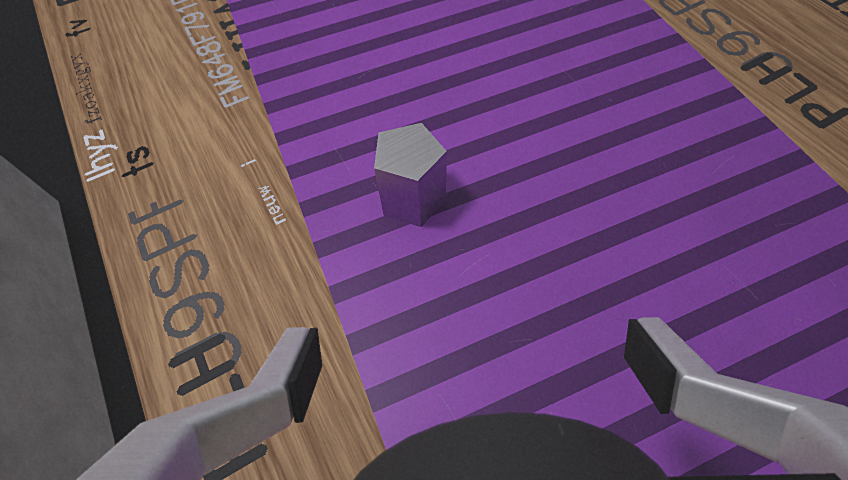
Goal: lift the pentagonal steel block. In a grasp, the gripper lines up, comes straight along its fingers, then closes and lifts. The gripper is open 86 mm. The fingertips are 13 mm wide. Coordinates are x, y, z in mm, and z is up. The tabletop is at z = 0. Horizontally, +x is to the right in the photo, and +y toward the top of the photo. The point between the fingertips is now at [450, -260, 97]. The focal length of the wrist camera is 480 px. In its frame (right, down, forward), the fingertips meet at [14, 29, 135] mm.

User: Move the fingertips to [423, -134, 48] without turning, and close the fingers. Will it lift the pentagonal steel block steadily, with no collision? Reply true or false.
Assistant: false

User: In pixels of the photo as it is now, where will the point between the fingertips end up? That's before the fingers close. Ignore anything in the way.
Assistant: [400, 127]

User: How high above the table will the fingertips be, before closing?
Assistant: 48 mm
